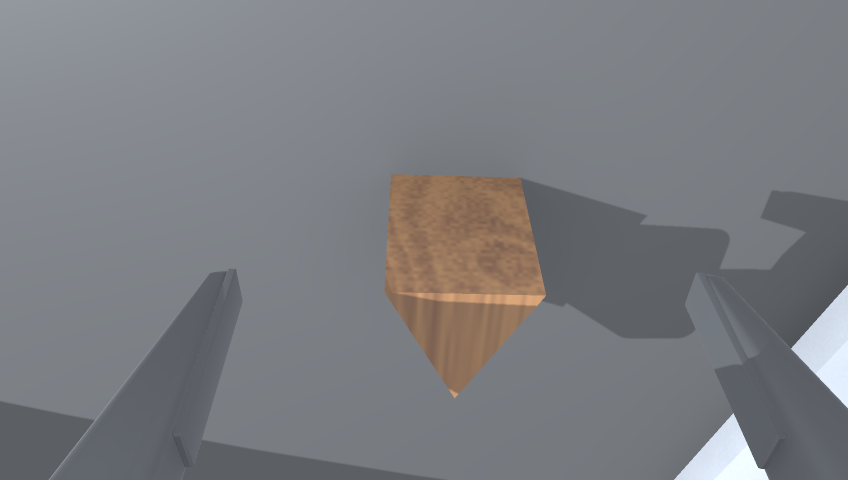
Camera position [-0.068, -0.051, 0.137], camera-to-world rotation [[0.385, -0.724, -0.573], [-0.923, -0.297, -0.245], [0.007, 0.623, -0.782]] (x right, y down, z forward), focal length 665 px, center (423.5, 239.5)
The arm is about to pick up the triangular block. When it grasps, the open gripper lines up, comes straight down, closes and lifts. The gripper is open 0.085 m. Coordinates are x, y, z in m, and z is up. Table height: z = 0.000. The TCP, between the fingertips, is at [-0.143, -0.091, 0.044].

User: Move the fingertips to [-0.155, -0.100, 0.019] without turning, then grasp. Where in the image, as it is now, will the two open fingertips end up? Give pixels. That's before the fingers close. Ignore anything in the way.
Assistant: [289, 255] and [656, 258]

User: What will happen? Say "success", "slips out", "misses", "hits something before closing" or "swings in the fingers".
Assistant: success
